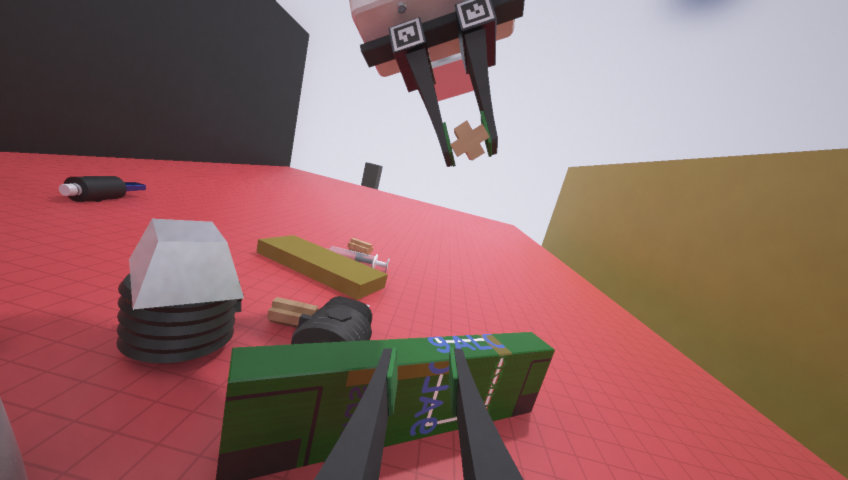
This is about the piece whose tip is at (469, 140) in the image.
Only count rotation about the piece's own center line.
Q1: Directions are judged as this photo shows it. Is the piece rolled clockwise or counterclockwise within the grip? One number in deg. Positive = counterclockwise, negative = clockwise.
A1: 17
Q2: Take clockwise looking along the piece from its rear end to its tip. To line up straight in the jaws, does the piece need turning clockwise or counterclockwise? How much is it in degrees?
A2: counterclockwise, 17°
